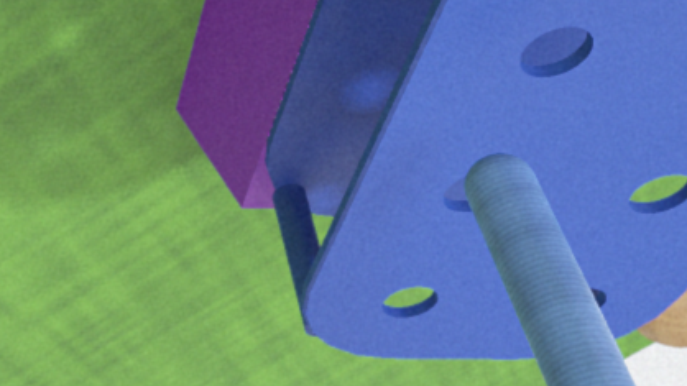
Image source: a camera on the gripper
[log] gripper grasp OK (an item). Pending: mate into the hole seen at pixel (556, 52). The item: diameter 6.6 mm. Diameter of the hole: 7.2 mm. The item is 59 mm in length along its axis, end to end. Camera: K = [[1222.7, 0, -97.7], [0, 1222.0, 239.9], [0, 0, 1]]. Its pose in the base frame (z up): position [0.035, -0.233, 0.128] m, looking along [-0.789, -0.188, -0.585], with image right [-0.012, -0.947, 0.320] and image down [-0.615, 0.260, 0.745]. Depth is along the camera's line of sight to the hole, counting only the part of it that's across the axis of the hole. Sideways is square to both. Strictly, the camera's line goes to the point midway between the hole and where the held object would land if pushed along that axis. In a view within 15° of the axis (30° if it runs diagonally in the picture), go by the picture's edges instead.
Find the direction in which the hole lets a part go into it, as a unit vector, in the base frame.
[-0.01, -0.32, -0.95]

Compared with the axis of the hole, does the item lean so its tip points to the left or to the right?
Left

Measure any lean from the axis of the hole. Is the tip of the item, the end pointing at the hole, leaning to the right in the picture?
No

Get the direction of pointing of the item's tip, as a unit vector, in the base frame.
[-0.01, -0.28, -0.96]

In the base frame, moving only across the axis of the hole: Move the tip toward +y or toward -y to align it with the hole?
-y

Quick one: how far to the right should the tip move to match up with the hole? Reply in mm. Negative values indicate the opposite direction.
+9.8
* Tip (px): (488, 161)
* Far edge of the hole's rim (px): (564, 72)
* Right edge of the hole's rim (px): (592, 37)
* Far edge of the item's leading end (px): (492, 169)
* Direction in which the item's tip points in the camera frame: [-0.04, -0.78, 0.62]
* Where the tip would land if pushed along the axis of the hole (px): (458, 86)
